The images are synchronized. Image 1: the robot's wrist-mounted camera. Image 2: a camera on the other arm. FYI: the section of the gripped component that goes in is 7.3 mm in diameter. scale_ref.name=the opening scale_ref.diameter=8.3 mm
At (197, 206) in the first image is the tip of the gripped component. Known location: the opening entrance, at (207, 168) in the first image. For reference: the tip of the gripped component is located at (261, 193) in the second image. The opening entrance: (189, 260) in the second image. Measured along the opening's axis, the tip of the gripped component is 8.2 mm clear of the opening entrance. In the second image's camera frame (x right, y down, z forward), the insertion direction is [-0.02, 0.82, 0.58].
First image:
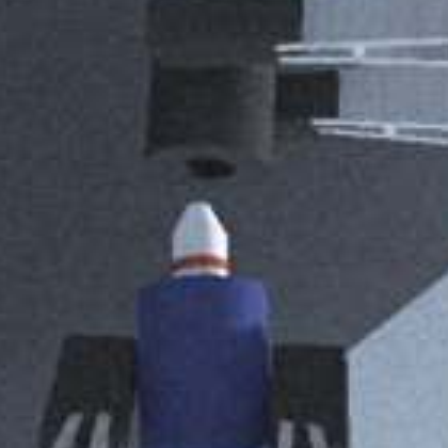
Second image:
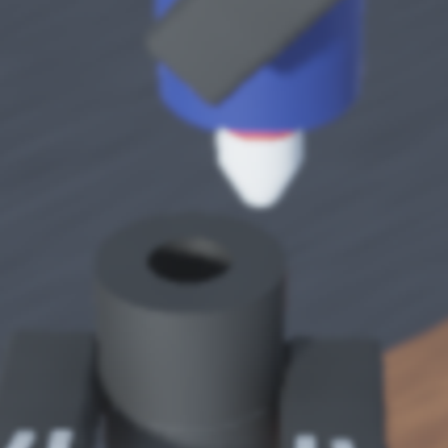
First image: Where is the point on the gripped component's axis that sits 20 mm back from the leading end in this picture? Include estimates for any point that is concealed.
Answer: (202, 348)

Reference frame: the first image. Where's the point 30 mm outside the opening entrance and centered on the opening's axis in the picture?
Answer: (195, 372)

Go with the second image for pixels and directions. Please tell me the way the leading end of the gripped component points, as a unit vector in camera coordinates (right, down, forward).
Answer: [0.00, 0.76, 0.65]

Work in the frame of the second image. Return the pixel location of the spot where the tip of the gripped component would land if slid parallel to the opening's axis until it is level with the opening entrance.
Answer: (260, 268)

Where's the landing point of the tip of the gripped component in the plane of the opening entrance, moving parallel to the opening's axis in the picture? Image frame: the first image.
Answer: (201, 151)

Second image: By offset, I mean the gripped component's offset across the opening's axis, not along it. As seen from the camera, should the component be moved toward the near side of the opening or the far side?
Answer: far

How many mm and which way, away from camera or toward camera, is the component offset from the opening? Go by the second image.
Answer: 1.4 mm toward the camera.

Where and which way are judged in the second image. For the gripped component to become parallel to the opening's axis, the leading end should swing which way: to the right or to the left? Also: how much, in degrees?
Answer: 0.9 degrees left

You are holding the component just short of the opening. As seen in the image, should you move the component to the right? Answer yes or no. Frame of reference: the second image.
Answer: No

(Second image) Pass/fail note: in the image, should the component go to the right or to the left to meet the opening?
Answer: To the left

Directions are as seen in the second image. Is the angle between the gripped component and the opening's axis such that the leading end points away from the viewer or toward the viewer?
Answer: away

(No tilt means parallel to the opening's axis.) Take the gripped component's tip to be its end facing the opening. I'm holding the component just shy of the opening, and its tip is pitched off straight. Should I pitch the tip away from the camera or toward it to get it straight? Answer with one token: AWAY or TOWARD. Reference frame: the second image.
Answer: TOWARD

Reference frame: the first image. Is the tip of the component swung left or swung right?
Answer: It's swung left.

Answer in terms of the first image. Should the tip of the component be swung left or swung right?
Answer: It should be swung right.
